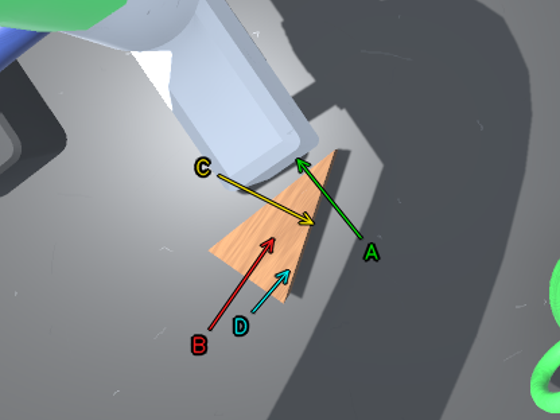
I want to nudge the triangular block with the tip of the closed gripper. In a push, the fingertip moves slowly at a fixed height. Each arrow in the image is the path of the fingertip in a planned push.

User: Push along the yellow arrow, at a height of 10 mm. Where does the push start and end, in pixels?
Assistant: From (219, 175) to (312, 223)

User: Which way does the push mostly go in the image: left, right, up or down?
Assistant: right

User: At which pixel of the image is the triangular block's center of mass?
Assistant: (279, 231)

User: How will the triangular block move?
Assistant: It slides, and turns clockwise by about 30° (seen from above).
